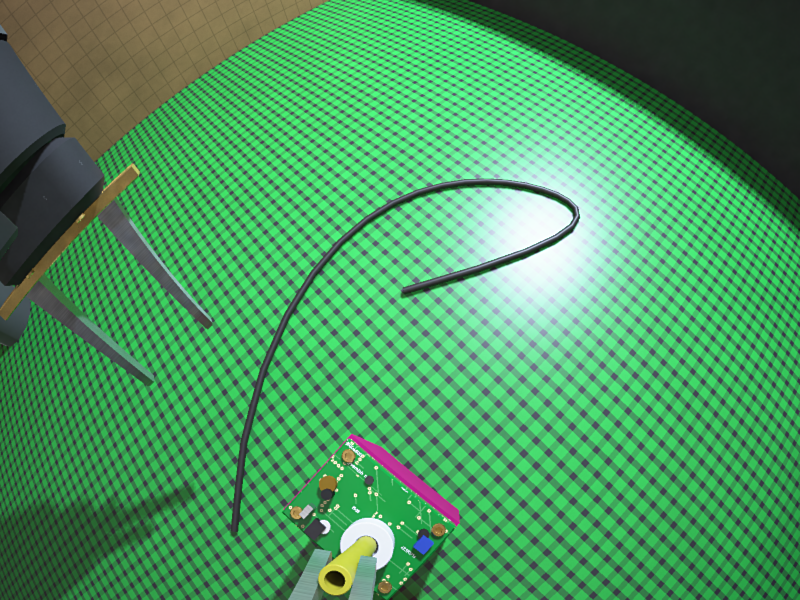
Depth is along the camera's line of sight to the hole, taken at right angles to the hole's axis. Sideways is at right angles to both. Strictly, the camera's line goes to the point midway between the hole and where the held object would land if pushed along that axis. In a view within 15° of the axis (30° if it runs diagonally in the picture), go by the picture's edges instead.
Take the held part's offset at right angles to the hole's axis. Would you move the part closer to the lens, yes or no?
No

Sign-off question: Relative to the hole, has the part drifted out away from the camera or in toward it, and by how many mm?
In toward the camera, 1.1 mm

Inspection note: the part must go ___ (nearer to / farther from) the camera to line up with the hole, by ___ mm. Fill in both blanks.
Farther from, 1.1 mm

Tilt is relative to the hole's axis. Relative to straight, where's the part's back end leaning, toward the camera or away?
It's leaning toward the camera.
